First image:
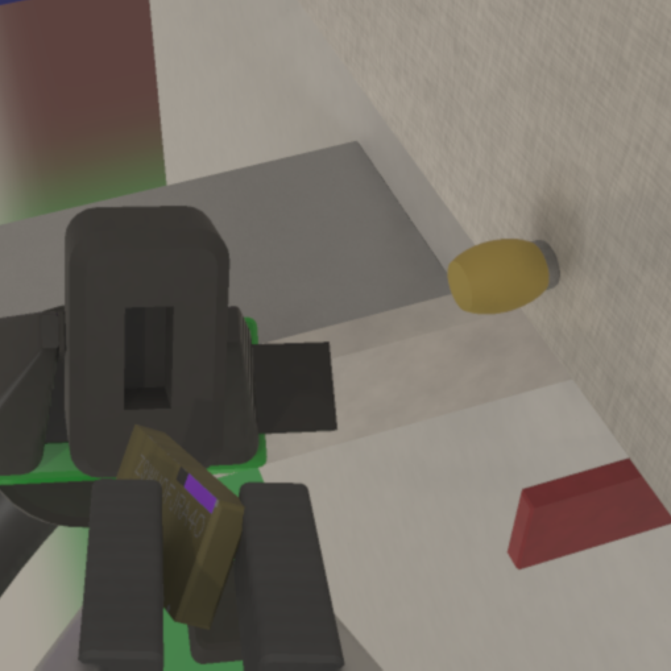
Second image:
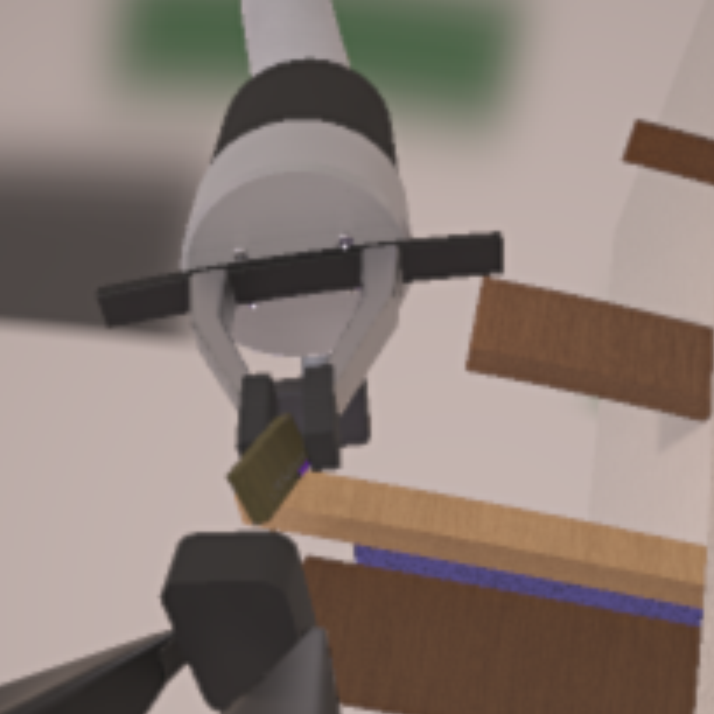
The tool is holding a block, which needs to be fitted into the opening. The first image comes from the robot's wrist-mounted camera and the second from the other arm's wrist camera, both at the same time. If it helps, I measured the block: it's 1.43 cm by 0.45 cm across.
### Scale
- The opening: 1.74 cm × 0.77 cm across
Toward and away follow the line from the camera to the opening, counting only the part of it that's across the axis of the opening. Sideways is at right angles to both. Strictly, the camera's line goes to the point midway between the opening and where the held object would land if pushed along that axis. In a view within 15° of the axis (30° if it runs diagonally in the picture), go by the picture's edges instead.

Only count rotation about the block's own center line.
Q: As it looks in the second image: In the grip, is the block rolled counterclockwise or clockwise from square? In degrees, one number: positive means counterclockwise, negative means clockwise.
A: 19
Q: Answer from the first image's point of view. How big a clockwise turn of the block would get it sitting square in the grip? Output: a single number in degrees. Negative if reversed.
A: -19
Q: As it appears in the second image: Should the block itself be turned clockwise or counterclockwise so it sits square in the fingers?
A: clockwise
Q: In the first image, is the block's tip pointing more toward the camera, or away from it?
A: away
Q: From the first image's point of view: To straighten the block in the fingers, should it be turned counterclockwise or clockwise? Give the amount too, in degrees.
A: 19° counterclockwise
